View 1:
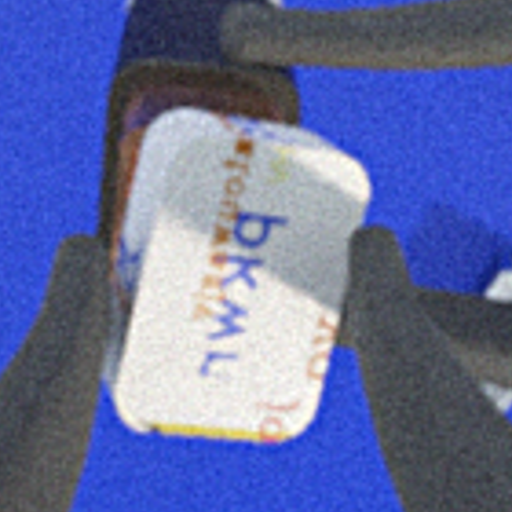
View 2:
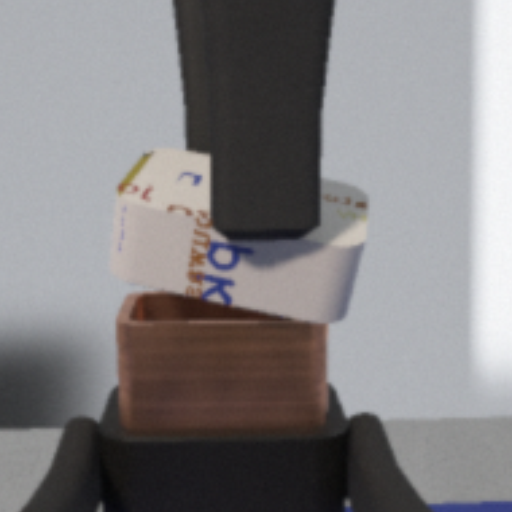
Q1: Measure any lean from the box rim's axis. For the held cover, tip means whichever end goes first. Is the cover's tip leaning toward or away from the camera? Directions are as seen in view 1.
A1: It's leaning away from the camera.
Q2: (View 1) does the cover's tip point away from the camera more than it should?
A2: yes
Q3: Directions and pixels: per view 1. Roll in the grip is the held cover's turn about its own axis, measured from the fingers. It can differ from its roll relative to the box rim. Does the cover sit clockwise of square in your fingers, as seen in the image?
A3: Yes
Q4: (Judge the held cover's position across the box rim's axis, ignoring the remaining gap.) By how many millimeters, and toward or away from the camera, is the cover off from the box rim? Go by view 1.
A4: 2 mm toward the camera.
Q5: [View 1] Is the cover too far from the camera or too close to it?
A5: Too close to the camera, by 2 mm.
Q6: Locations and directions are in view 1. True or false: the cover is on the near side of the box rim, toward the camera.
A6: True
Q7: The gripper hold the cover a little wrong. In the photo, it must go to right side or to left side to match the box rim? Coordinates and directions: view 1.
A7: Left side
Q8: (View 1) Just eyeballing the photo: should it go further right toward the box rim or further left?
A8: It should go further left.
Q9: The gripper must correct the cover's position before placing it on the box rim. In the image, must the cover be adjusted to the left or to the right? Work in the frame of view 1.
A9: To the left
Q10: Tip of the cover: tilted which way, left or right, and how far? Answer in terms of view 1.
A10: 16° to the left
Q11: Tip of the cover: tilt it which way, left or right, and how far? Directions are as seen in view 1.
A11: 16° to the right
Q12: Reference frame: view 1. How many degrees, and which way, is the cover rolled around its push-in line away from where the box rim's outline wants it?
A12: 9° clockwise.
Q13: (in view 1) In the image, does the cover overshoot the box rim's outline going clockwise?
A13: Yes.
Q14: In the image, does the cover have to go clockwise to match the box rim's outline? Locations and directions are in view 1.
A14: No.
